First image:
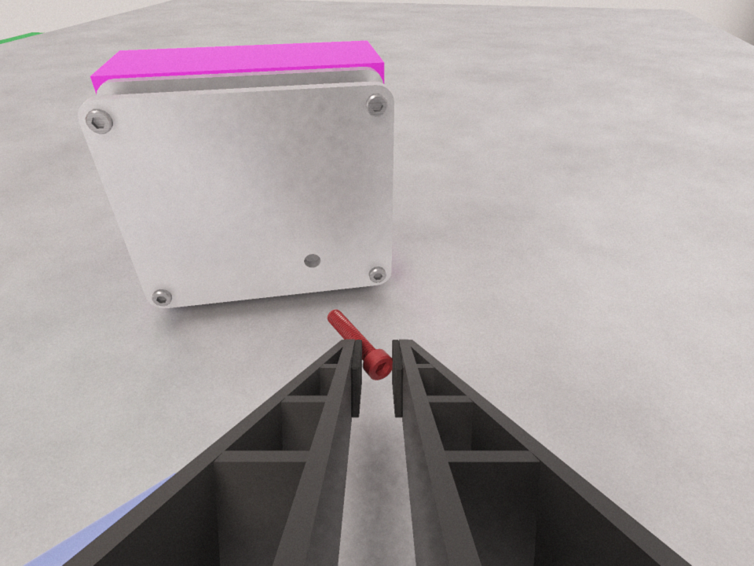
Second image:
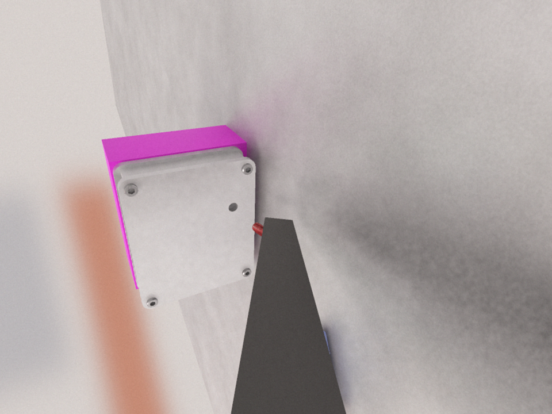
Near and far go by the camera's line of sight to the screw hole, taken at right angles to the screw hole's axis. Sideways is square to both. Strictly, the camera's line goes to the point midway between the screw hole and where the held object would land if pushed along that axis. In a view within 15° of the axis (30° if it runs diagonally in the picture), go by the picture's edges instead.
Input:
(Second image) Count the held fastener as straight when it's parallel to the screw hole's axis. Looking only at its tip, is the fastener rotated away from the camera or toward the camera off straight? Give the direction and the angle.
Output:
Away from the camera, 21°
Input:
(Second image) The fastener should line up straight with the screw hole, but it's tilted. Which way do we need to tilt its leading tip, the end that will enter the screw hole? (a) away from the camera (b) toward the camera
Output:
b
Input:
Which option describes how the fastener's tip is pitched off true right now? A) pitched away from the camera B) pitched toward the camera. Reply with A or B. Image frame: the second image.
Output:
A
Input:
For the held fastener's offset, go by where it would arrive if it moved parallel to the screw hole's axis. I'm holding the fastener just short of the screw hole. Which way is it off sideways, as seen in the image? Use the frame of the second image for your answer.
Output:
Right.
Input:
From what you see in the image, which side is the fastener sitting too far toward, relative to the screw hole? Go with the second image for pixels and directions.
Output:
The right
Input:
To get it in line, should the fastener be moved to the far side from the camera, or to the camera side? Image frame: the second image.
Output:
To the far side from the camera, 3.6 mm.
